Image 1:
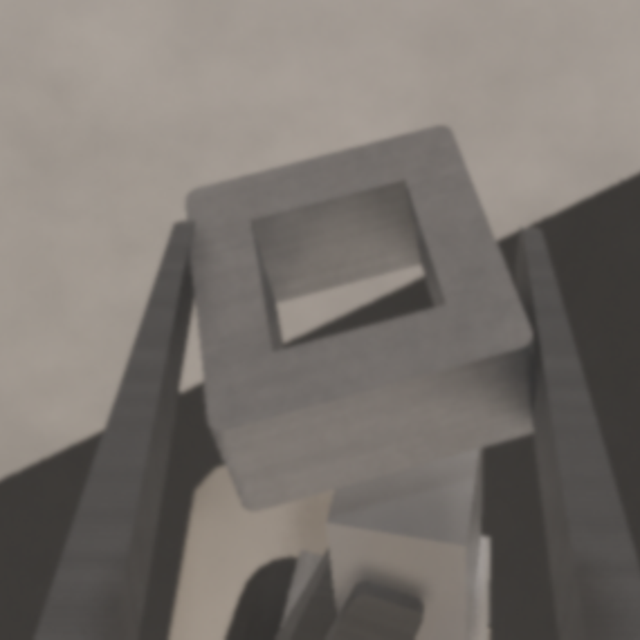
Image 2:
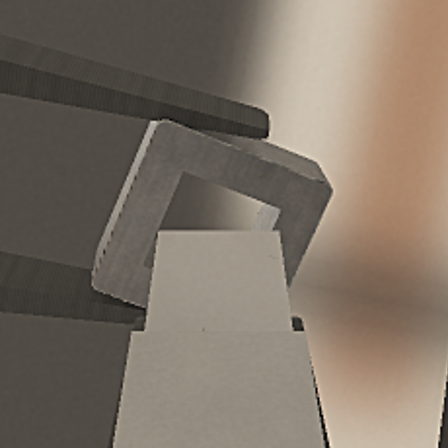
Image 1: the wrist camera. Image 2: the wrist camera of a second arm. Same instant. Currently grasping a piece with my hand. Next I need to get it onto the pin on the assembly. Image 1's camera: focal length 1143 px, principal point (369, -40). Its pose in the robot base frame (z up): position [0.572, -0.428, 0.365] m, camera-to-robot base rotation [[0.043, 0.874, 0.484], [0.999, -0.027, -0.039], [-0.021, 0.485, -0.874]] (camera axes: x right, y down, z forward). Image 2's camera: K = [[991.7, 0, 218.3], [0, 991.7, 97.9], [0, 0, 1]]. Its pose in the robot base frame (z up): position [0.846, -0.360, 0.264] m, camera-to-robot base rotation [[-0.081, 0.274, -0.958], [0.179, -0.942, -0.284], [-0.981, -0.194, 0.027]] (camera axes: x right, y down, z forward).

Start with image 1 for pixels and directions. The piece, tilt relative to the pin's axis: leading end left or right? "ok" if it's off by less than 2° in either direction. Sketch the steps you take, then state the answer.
Leading end at (364, 345)
10 mm back along its center line: (351, 293)
If it were straight, that would be at (360, 290)
The difference has a component of 8.9 px left
At about 8.53 px/mm, that's 8.9 / 8.53 = 1.0 mm
Its rear end leans asin(1.0 / 10) = 6° that way, so its leading end points right
=> right
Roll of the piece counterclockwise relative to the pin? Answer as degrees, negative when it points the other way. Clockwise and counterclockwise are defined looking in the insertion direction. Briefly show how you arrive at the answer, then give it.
Across its leading end, its midline runs from (226, 383) to (499, 307)
Matched to the pin, that would run from (231, 334) to (505, 356)
So it's rolled about 23° counterclockwise
=> 23
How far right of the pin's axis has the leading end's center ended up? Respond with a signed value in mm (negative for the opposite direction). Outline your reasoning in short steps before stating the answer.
Leading end at (364, 345), pin at (407, 469)
Gap along the axis ≈ 27.0 mm
Pushed straight on, it lands at (373, 473)
Its miss has a component of 33.9 px left
Scale that way ≈ 7.39 px/mm
Offset = 33.9 / 7.39 = 4.6 mm
=> -4.6
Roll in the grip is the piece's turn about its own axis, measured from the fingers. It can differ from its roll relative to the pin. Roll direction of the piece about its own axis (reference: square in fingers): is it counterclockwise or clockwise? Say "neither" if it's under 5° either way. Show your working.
Across its leading end, its midline runs from (226, 383) to (499, 307)
Square in the fingers, that would run from (226, 356) to (505, 333)
So it's rolled about 12° counterclockwise
=> counterclockwise
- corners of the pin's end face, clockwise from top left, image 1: (355, 401), (482, 420), (466, 546), (326, 522)
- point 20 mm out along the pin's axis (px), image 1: (403, 377)
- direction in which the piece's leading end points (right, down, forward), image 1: [0.15, 0.80, 0.58]
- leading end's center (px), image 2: (211, 237)
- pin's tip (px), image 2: (218, 285)
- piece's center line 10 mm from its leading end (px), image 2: (209, 220)
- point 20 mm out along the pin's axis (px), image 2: (218, 231)
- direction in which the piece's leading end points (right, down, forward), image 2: [0.06, 0.20, -0.98]
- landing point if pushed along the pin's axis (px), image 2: (210, 310)
